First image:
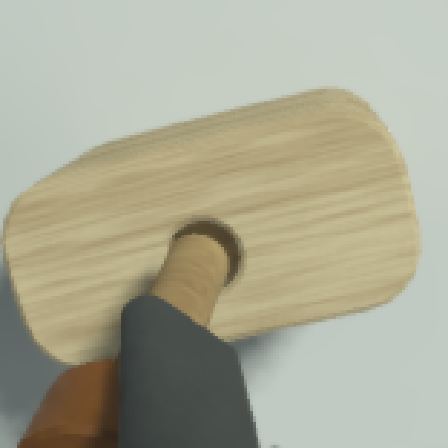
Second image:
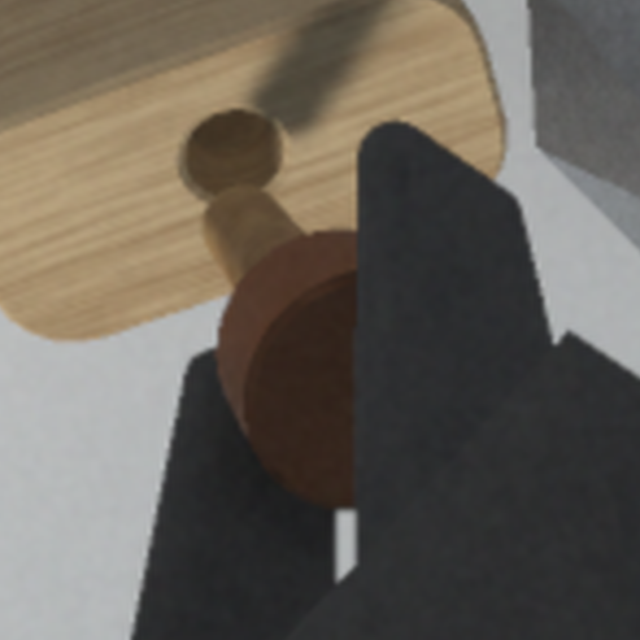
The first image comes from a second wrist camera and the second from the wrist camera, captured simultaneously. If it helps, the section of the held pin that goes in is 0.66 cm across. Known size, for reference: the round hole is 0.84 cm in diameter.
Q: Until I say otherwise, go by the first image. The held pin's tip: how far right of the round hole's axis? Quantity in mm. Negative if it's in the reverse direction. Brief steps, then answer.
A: Tip at (198, 262), round hole at (202, 258)
Gap along the axis ≈ 8.5 mm
Pushed straight in, it lands at (206, 245)
Its miss has a component of 2.9 px right
Scale that way ≈ 8.86 px/mm
Offset = 2.9 / 8.86 = 0.3 mm
So: 0.3
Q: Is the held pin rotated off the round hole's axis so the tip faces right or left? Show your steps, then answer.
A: Tip at (198, 262)
10 mm back along its center line: (176, 311)
If it were straight, that would be at (186, 286)
The difference has a component of 10.2 px left
At about 10.37 px/mm, that's 10.2 / 10.37 = 1.0 mm
Its back end leans asin(1.0 / 10) = 6° that way, so its tip points right
So: Right
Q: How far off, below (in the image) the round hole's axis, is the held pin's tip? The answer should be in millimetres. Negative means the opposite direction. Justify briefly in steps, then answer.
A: Tip at (198, 262), round hole at (202, 258)
Gap along the axis ≈ 8.5 mm
Pushed straight in, it lands at (206, 245)
Its miss has a component of 13.6 px up in the image
Scale that way ≈ 8.65 px/mm
Offset = 13.6 / 8.65 = 1.6 mm
So: -1.6
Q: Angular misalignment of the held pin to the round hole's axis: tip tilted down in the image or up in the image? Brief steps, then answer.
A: Tip at (198, 262)
10 mm back along its center line: (176, 311)
If it were straight, that would be at (186, 286)
The difference has a component of 26.5 px down in the image
At about 10.04 px/mm, that's 26.5 / 10.04 = 2.6 mm
Its back end leans asin(2.6 / 10) = 15° that way, so its tip points up in the image
So: Up
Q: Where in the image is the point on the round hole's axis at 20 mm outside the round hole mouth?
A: (181, 306)
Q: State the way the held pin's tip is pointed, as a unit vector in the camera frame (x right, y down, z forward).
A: [0.26, -0.59, 0.76]
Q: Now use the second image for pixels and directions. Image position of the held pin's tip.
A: (242, 225)
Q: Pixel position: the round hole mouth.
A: (234, 158)
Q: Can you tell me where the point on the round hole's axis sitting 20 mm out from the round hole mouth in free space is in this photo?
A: (262, 285)
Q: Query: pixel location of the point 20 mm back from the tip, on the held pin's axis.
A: (298, 298)
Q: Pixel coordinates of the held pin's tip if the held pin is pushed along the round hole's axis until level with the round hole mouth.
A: (231, 175)
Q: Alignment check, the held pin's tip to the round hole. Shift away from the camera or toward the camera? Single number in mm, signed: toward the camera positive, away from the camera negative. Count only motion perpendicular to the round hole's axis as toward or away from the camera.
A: 1.5
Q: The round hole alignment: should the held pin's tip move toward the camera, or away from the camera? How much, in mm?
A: 1.5 mm toward
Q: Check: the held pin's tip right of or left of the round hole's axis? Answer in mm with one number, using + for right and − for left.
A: -0.5
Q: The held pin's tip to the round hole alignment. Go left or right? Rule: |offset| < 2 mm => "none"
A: none
